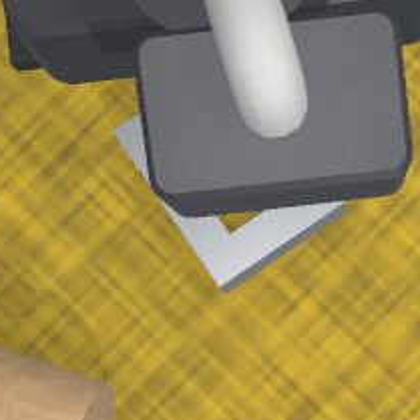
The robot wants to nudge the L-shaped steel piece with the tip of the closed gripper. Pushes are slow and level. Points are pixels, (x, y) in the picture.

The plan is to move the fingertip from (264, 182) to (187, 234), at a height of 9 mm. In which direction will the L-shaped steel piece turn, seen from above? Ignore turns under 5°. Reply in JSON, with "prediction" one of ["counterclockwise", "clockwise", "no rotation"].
{"prediction": "no rotation"}

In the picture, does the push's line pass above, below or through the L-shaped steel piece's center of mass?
Through it

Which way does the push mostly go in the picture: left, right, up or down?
left
